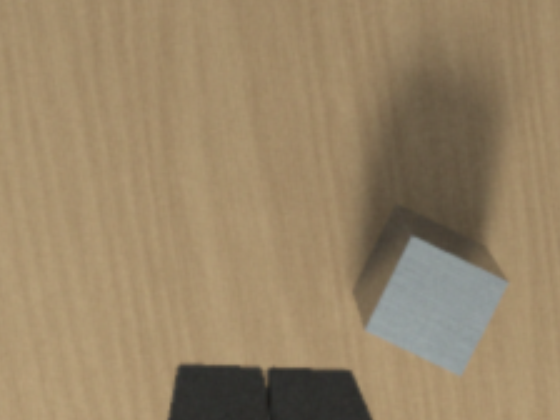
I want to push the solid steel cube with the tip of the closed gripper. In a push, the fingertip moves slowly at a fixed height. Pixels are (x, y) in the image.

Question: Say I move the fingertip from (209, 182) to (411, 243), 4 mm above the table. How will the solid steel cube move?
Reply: It slides, and turns clockwise by about 20° (seen from above).

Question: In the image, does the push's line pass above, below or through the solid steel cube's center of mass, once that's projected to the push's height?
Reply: Above it

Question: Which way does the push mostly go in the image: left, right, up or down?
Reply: right
